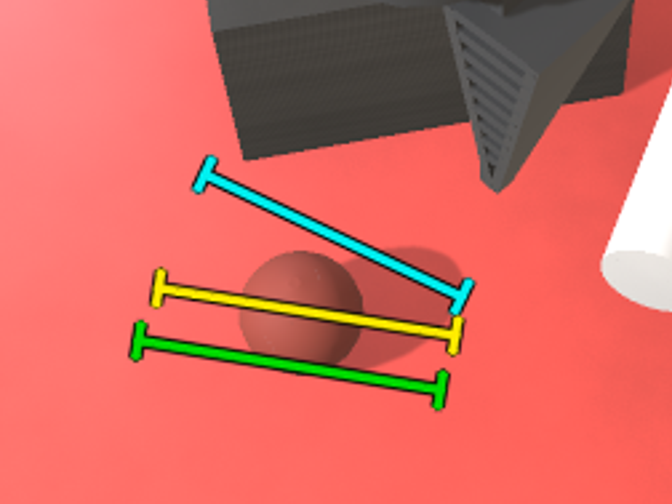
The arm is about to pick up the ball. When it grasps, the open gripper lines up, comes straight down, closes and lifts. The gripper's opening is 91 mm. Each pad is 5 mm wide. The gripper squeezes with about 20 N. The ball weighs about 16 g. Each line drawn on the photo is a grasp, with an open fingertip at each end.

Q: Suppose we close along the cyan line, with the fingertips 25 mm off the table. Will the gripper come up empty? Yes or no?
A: Yes
